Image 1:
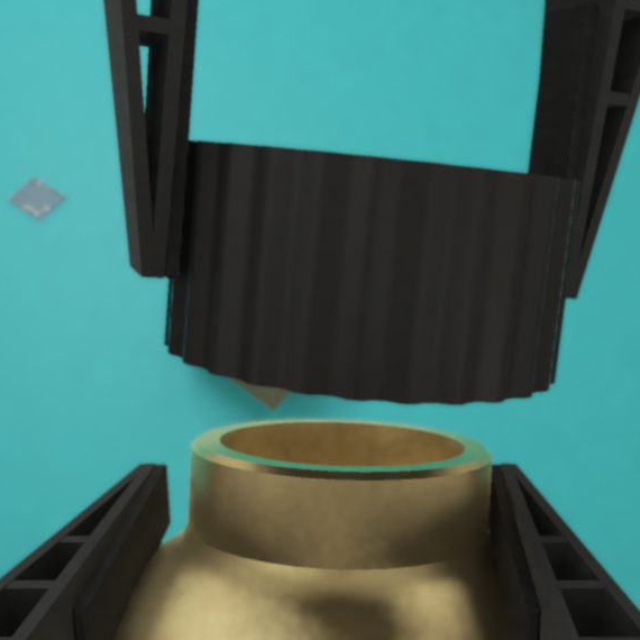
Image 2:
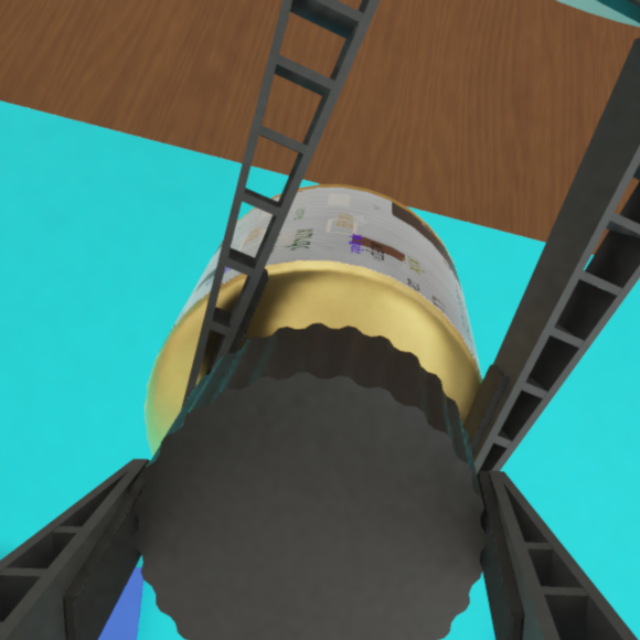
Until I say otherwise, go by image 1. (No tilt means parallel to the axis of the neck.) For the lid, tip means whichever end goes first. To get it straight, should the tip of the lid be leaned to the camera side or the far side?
Lean it 6.4° to the camera side.

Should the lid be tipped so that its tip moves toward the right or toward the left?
Its tip should move toward the right.

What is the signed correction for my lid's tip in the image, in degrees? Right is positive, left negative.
3.0°

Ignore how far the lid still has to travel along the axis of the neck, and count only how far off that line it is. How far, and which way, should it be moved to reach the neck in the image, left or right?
2 mm left

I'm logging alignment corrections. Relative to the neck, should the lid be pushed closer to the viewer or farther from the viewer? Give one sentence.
It should be pushed farther from the viewer.
